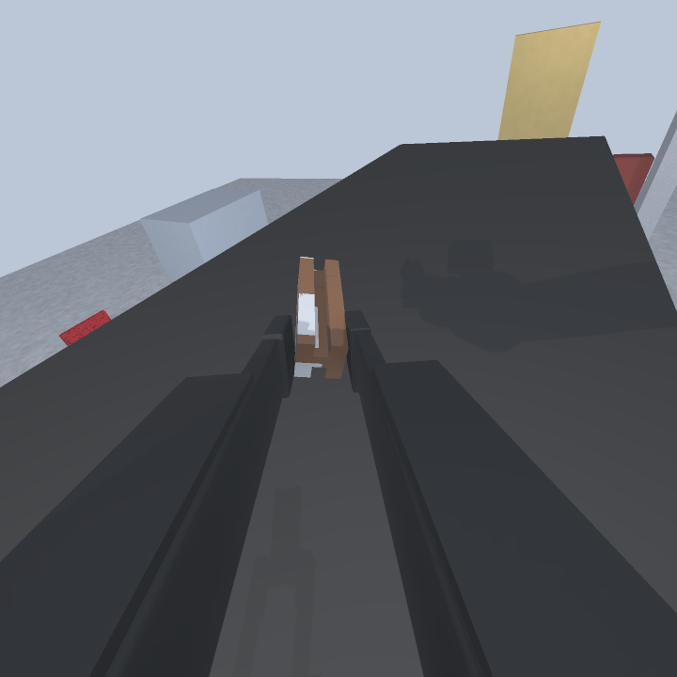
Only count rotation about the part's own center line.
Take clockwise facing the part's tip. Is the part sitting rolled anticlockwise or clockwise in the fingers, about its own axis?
Anticlockwise
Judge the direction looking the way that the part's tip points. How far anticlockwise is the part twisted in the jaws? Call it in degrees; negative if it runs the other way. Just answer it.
-11
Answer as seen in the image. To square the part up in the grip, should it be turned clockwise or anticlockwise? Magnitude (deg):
Anticlockwise, 11°
